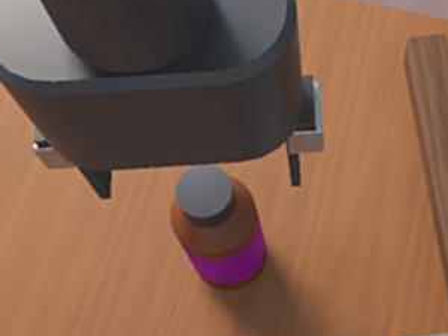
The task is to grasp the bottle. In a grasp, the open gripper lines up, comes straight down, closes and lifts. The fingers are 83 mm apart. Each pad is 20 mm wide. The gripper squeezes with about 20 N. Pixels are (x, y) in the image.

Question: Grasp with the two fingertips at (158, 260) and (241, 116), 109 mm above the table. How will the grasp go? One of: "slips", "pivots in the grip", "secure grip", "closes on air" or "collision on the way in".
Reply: closes on air
